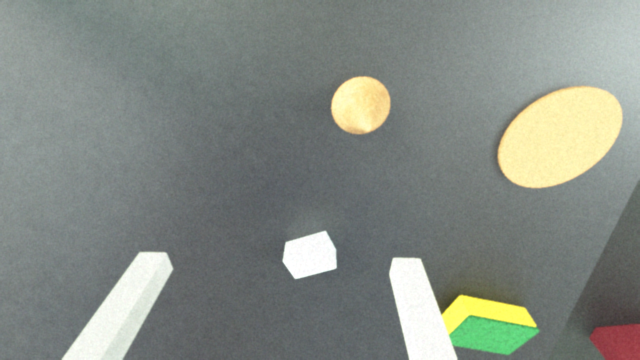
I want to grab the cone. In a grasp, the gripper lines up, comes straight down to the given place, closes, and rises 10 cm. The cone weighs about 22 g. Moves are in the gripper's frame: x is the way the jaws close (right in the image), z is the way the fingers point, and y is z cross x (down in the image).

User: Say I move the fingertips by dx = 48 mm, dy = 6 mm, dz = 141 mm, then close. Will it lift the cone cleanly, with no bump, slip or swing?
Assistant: No

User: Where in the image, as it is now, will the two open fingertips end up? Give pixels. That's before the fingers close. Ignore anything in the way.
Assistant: [306, 134] and [413, 137]
